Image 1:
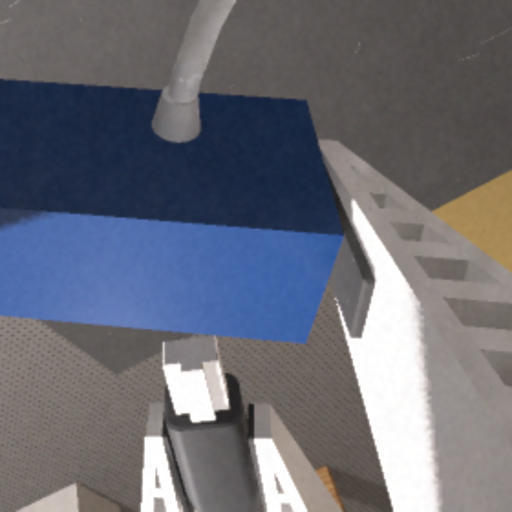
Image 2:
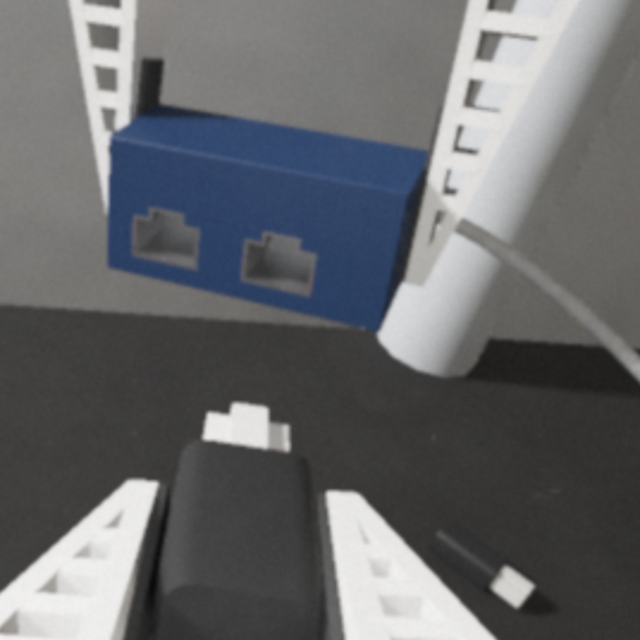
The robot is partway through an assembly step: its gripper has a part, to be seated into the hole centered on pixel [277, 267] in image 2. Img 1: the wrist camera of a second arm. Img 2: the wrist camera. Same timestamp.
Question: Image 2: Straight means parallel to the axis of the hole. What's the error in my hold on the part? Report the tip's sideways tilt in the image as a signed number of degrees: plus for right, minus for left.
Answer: -17°
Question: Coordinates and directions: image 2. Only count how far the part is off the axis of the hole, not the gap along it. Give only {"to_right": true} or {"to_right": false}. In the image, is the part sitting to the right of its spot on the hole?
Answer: {"to_right": true}
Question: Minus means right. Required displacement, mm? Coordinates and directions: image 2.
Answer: 8.8 mm
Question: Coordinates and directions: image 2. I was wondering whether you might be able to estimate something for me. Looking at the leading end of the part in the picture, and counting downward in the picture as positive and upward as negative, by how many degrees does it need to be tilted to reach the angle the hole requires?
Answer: -10°
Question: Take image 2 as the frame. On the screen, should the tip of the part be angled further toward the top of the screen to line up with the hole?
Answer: Yes
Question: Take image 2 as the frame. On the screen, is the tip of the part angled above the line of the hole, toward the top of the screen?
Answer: No
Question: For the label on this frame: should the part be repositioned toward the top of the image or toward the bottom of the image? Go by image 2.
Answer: Top
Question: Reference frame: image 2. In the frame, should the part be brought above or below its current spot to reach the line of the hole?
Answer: Above
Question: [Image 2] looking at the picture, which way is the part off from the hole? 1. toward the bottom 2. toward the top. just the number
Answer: 1
